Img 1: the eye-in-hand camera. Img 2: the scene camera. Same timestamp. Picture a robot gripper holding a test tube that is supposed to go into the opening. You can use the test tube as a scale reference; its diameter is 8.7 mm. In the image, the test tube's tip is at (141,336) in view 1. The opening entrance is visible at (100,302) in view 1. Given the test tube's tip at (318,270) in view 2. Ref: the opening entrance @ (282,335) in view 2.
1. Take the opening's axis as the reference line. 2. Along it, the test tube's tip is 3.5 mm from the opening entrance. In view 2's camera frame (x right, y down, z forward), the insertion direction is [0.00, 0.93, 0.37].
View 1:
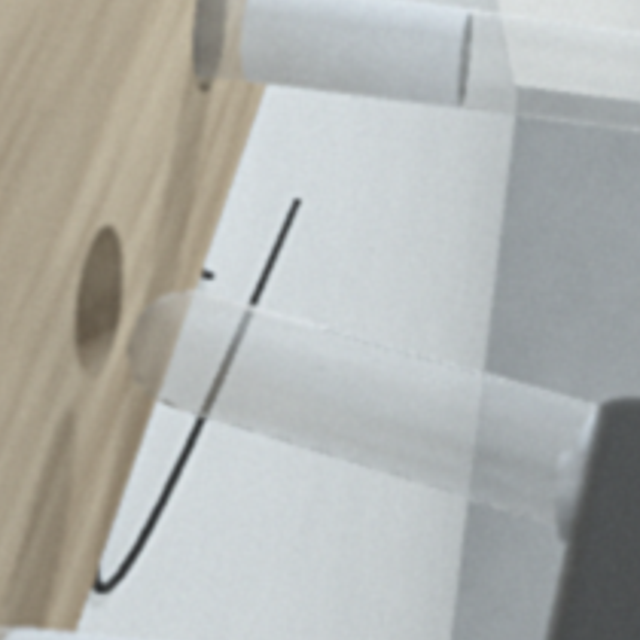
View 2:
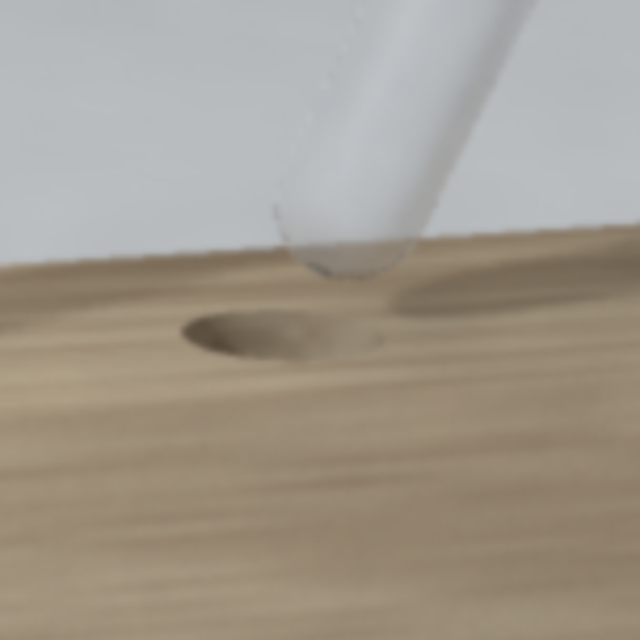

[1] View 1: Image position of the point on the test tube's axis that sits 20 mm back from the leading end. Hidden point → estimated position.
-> (379,406)

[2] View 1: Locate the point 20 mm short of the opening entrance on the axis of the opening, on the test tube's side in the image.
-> (375,332)

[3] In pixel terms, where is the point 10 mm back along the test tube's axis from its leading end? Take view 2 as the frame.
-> (395,112)

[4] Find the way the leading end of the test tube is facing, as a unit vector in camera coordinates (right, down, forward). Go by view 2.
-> [-0.38, 0.84, 0.40]

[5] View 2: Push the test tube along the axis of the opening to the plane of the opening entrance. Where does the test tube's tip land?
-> (315,330)

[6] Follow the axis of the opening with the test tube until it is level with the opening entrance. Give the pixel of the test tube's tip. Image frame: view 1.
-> (92,330)

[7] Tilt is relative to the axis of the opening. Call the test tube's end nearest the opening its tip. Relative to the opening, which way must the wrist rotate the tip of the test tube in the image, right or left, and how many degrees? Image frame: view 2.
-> Right, 22 degrees

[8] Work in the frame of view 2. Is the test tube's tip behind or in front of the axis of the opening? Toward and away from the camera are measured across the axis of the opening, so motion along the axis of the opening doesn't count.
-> Behind

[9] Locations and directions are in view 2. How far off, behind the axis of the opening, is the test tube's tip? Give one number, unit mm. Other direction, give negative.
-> 1.5

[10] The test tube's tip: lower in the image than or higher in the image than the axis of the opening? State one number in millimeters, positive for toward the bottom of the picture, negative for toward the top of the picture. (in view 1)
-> 2.1

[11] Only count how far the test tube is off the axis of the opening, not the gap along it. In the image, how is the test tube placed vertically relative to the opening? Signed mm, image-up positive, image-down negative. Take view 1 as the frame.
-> -2.1 mm
